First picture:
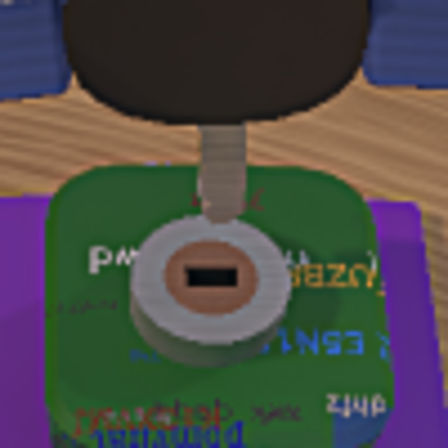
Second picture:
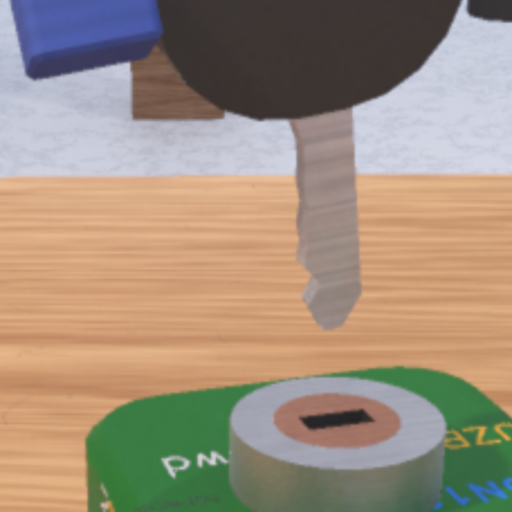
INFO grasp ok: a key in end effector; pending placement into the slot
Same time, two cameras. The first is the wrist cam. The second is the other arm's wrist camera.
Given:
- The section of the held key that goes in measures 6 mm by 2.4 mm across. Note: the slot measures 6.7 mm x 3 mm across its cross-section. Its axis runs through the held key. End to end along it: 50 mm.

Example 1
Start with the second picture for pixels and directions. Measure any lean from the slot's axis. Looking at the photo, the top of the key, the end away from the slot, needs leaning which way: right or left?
right

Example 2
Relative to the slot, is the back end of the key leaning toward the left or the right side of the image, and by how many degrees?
Toward the left side, 4 degrees

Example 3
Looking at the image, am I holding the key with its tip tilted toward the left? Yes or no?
No

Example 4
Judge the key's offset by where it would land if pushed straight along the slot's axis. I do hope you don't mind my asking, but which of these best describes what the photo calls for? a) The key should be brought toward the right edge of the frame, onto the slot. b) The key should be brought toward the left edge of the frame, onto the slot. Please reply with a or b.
a

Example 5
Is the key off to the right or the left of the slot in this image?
The left

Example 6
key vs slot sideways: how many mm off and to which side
1 mm, left

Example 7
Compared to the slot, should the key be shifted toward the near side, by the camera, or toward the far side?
Toward the near side, 3 mm.

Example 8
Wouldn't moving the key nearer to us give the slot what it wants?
Yes

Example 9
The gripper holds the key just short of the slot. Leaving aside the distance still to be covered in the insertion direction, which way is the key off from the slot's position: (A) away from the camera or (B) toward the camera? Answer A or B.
A

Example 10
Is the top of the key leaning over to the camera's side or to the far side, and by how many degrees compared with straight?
To the camera's side, 5 degrees.

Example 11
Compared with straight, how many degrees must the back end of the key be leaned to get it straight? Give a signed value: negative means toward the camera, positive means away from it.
+5°

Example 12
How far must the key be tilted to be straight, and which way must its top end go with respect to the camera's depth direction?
5 degrees, top end away from the camera
